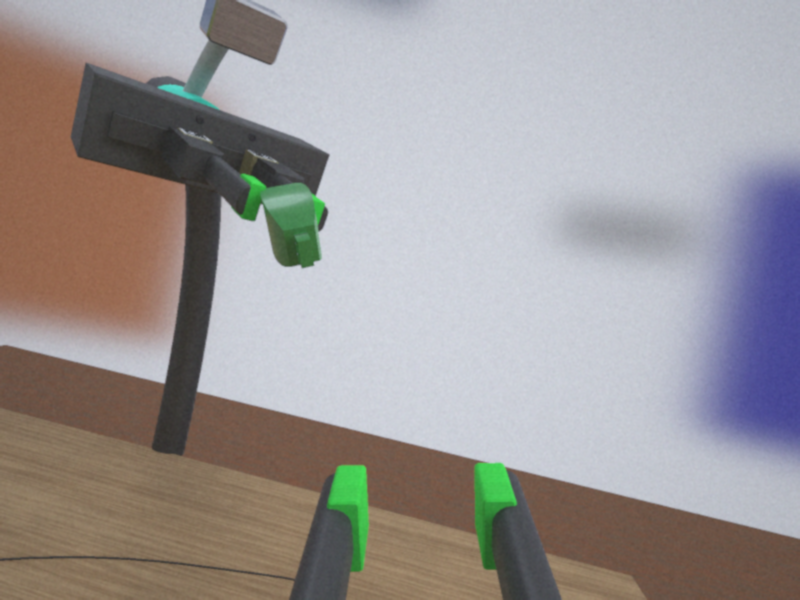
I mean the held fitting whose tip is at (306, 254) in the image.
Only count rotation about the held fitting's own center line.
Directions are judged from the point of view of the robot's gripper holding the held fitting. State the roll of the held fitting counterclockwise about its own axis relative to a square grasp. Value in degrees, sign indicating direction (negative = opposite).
-29.9
